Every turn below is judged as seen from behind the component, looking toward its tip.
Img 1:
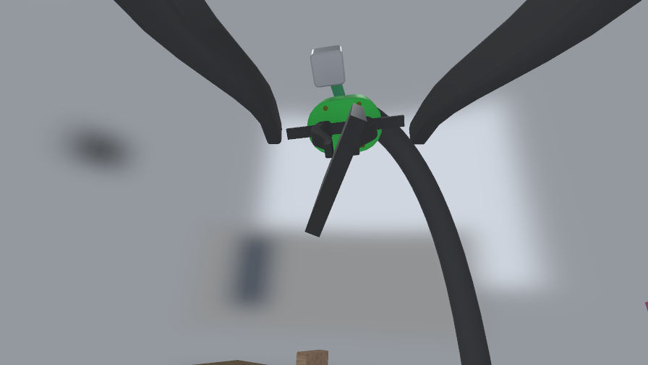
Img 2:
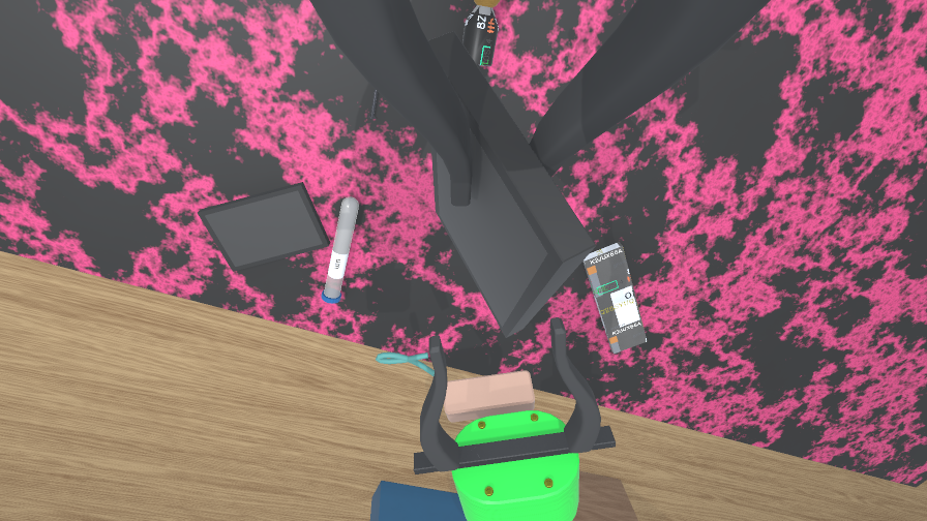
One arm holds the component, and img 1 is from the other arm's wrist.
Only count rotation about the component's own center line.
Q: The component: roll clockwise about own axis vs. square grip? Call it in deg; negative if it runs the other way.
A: -28
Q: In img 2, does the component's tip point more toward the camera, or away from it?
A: away
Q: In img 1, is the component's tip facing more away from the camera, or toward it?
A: toward
